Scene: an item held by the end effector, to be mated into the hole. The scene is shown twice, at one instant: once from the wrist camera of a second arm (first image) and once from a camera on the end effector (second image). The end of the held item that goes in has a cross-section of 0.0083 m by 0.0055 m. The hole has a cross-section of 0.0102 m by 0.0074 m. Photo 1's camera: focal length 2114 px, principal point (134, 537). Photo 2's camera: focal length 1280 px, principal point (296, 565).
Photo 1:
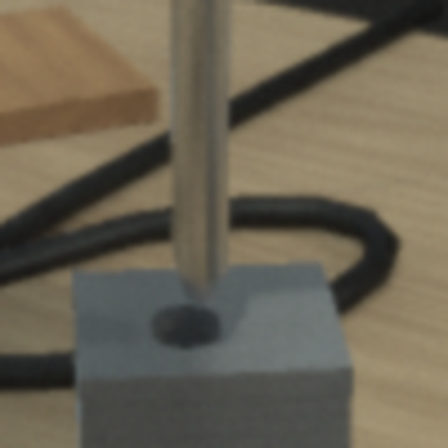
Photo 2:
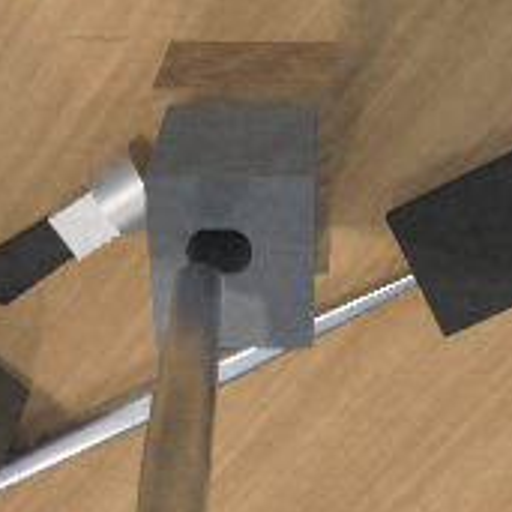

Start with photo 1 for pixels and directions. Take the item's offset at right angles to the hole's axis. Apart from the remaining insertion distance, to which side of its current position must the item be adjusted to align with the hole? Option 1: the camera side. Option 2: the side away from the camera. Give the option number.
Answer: 2
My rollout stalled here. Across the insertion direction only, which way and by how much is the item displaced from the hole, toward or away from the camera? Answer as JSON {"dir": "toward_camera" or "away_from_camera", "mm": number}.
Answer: {"dir": "toward_camera", "mm": 2.6}
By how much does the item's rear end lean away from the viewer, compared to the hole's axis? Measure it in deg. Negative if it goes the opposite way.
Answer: 2.2
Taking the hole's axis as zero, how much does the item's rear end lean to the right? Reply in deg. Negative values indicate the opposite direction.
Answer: -0.1
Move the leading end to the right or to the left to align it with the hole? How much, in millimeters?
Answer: Left, 1.6 mm
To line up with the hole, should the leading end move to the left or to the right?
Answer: Left
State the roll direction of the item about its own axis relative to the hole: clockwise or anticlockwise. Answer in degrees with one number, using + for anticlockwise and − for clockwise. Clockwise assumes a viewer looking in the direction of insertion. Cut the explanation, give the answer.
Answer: 1.6
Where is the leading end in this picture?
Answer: (201, 294)
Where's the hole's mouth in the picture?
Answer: (186, 326)
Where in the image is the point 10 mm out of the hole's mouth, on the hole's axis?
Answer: (185, 239)
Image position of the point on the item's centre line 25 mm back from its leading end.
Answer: (199, 57)
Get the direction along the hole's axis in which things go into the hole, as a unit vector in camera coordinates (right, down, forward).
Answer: [0.02, 0.85, 0.53]
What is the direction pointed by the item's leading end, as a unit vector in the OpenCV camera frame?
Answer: [0.02, 0.86, 0.50]
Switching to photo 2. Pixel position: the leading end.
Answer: (198, 273)
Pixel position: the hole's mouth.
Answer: (219, 251)
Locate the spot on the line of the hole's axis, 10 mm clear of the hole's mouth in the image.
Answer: (214, 278)
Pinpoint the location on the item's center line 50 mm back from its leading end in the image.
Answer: (179, 440)
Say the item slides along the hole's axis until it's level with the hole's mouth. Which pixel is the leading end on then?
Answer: (201, 260)
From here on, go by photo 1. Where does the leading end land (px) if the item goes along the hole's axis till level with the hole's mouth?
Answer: (201, 337)
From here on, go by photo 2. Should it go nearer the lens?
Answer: Yes
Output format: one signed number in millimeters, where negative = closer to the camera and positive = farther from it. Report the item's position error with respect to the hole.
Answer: 1.9
